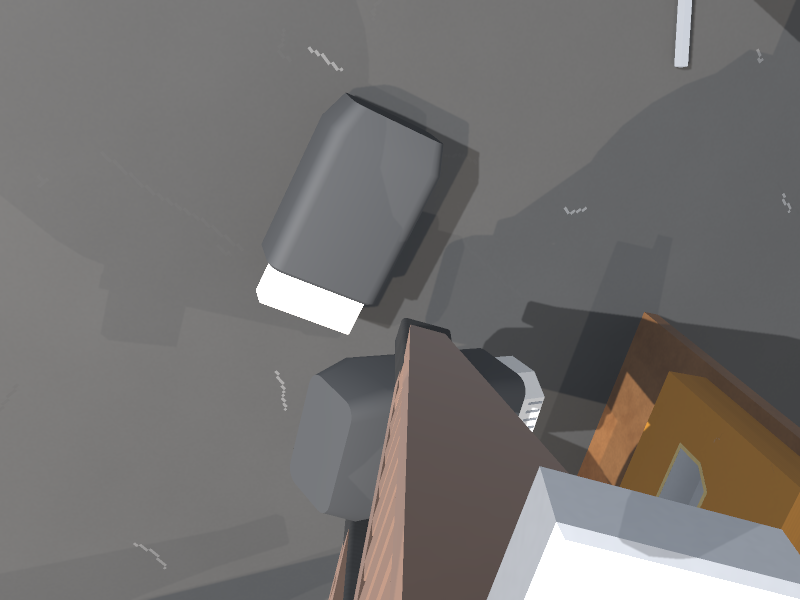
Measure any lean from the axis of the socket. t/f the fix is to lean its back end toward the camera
false
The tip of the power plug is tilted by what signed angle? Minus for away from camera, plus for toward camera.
-17°
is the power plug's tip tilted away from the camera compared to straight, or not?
yes
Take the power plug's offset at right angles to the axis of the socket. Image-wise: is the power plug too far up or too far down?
Too far up
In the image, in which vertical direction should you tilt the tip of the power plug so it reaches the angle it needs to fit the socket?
Down
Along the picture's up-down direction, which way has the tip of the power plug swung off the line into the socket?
Upward
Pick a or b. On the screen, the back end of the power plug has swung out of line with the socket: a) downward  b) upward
a
